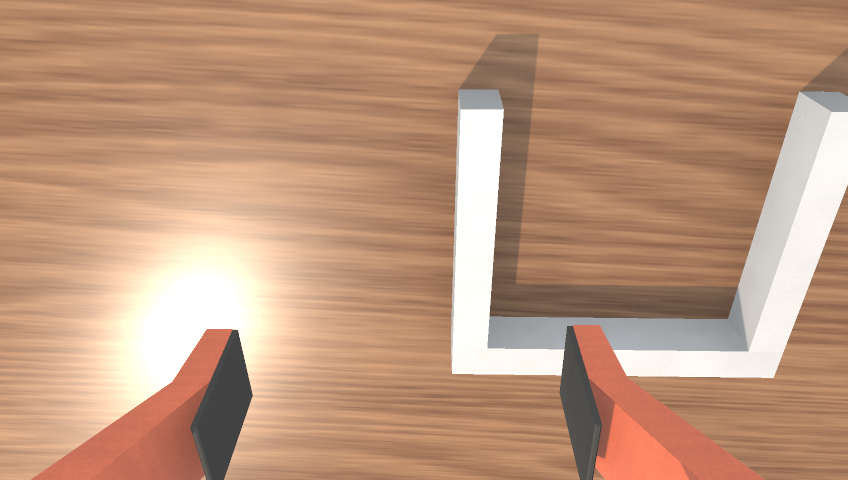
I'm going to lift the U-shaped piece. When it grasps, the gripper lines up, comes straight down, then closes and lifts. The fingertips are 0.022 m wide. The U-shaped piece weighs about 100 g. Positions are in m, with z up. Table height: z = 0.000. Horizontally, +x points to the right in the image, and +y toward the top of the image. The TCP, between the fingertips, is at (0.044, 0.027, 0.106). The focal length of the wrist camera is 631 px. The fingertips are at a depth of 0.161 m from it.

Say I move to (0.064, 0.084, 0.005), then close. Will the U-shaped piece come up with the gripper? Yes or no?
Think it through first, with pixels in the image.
Open fingertips: (354, 42) and (589, 37)
Their height above the table: 0.005 m
Way in: clear.
Between the pads: nothing. They close 0.008 m to the side of it.
Answer: No
